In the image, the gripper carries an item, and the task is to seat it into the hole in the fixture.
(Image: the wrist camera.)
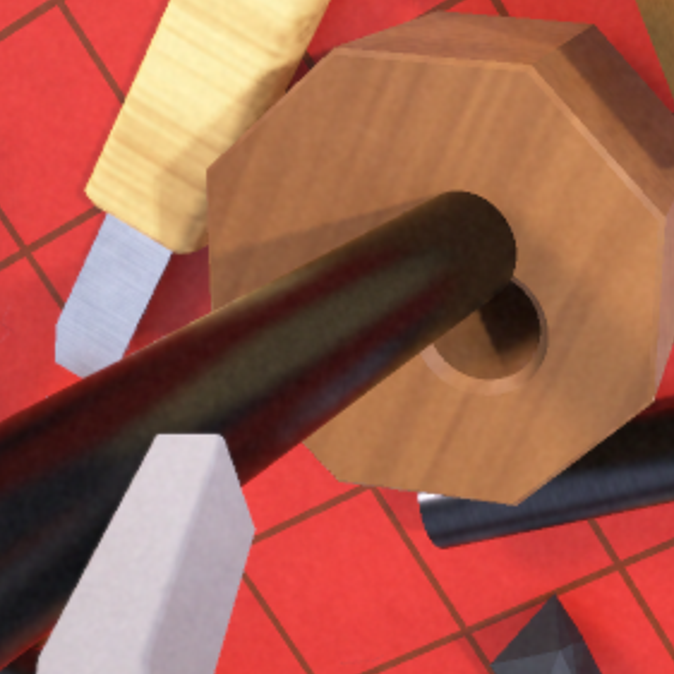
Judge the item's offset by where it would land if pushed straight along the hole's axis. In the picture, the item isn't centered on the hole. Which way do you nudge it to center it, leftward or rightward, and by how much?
Rightward, 1 mm

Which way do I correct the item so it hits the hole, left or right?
right

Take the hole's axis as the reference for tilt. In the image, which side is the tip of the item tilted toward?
Right

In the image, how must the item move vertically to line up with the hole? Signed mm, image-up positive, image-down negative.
-14 mm

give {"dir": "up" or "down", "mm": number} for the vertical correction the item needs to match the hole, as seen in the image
{"dir": "down", "mm": 14}
